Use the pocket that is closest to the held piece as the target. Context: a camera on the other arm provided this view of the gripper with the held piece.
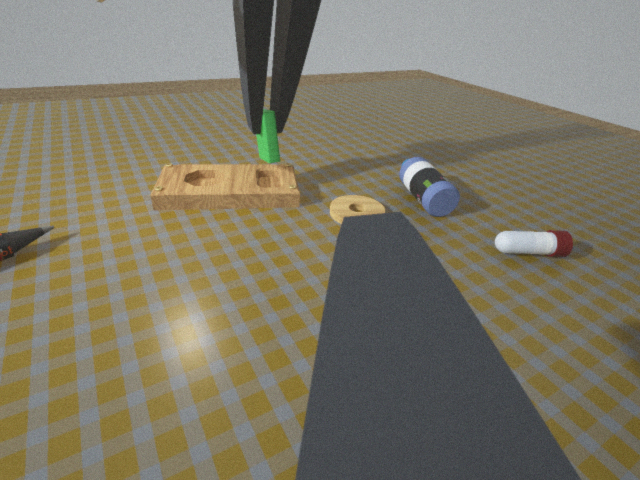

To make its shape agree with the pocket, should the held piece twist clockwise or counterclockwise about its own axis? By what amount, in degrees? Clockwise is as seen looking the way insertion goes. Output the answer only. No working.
clockwise, 16°
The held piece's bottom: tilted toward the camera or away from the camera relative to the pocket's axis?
toward
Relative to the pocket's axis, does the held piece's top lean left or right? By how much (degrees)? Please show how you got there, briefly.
Bottom at (269, 159)
30 mm back along its center line: (265, 123)
If it were straight, that would be at (269, 124)
The difference has a component of 4.2 px left
At about 1.24 px/mm, that's 4.2 / 1.24 = 3.4 mm
Its top leans asin(3.4 / 30) = 7° that way, so its bottom points right
Answer: left, 7°
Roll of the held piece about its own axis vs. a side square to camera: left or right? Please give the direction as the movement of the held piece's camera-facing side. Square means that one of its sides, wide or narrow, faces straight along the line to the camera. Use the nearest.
right
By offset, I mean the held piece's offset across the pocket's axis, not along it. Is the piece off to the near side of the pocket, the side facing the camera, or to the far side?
far
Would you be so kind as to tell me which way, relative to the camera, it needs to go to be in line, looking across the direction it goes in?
Toward the camera
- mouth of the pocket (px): (269, 177)
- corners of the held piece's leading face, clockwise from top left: (259, 158), (270, 156), (280, 161), (269, 163)
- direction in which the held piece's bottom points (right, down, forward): [0.07, 0.91, 0.41]
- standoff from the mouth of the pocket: 11.0 mm
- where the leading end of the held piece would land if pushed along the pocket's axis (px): (269, 171)
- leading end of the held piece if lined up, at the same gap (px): (269, 164)
